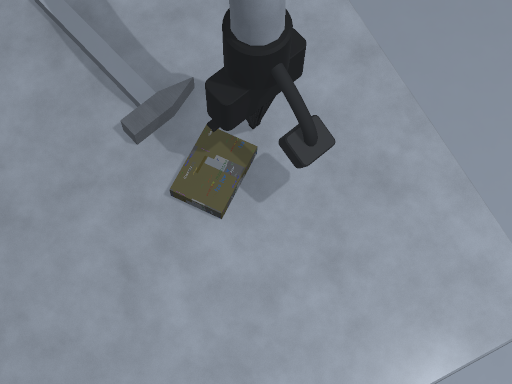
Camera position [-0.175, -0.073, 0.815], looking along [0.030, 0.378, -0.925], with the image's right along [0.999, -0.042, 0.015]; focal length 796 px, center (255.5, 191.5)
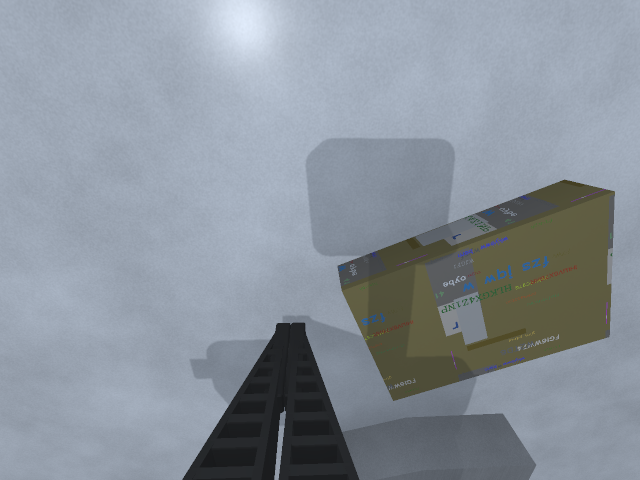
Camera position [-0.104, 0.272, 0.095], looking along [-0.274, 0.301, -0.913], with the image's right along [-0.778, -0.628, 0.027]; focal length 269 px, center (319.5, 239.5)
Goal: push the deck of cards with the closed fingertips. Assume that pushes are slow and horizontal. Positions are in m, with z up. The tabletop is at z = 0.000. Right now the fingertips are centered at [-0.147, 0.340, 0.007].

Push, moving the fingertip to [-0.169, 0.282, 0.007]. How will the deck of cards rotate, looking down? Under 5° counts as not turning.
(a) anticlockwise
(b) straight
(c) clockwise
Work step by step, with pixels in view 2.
The push goes from [291, 329] to [431, 262].
In view 2, it goes mostly right.
The center of mass is at [470, 300].
The push's line passes above the center of mass.
Pushing right, above the center of mass, turns it clockwise.
Answer: c
